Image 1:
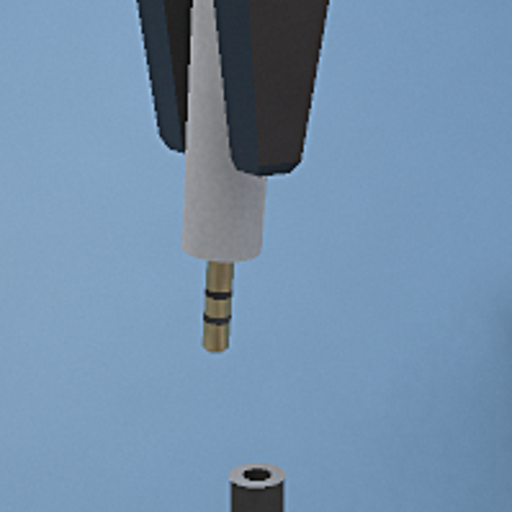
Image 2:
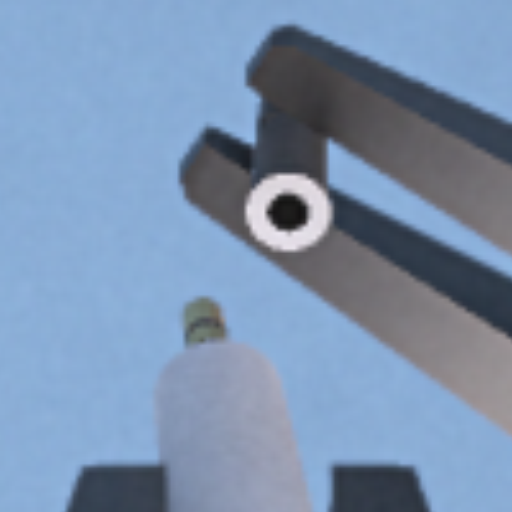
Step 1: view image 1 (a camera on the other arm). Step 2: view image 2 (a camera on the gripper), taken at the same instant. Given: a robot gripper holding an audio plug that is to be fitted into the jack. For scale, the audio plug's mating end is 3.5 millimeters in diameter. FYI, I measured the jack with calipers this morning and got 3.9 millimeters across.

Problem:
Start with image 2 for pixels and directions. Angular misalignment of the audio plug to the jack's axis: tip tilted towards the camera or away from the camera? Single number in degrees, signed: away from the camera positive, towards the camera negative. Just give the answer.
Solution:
0.9
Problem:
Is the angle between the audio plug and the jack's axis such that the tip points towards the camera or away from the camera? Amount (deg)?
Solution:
0.9 degrees away
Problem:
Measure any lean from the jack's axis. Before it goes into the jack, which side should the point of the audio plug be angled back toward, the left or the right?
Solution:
It should be angled back toward the right.
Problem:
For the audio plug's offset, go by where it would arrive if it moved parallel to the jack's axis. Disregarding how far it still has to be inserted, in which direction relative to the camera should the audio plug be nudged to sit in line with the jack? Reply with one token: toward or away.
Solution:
toward
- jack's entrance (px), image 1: (257, 475)
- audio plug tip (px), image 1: (215, 349)
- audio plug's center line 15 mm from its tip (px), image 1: (222, 240)
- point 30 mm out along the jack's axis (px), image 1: (254, 249)
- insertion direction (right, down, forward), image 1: [0.01, 0.96, 0.29]
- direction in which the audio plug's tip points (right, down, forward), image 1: [-0.07, 0.91, 0.40]
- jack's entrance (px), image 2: (288, 212)
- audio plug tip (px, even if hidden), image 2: (201, 313)
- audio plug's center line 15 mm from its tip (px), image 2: (219, 405)
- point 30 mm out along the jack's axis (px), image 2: (279, 379)
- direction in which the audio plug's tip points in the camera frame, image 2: [-0.11, -0.35, 0.93]
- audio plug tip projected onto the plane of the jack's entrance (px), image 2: (212, 231)
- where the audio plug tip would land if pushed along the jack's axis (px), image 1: (217, 460)
